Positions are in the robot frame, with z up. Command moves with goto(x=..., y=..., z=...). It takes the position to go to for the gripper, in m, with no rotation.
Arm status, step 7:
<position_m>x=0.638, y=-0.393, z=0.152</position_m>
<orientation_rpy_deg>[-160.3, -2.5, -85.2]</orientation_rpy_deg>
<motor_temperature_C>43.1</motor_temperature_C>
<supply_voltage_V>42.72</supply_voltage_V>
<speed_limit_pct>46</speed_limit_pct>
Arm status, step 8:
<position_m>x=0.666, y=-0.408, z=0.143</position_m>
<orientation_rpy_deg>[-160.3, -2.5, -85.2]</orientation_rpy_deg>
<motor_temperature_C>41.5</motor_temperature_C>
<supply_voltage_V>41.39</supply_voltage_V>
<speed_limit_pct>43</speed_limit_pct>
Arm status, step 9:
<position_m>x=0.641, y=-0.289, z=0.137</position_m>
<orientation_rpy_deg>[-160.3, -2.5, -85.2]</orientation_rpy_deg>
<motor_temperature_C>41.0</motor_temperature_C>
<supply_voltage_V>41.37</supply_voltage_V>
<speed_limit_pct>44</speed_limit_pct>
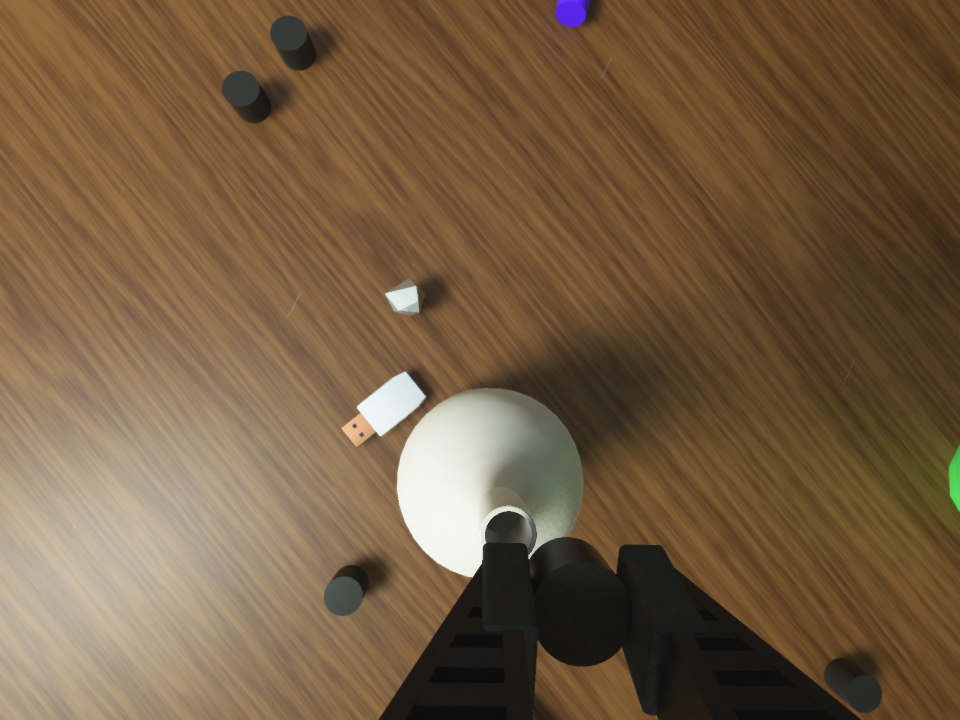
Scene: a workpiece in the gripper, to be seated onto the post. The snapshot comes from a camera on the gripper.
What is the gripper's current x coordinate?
0.641
